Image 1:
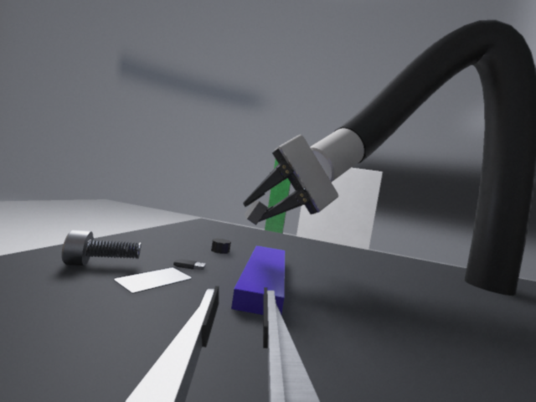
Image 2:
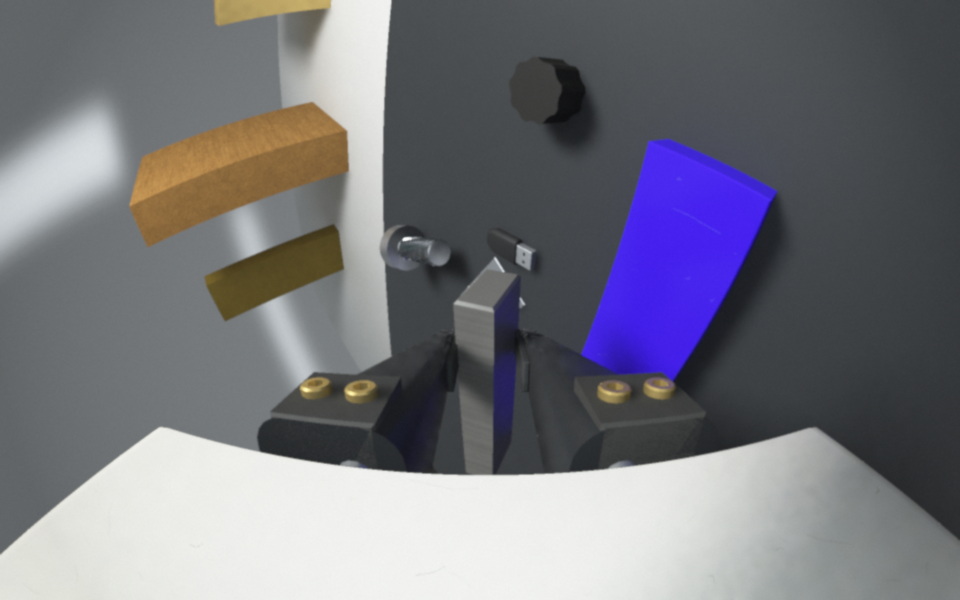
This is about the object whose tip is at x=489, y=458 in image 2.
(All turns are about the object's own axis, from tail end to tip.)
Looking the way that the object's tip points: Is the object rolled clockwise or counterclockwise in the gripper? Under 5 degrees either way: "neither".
Clockwise
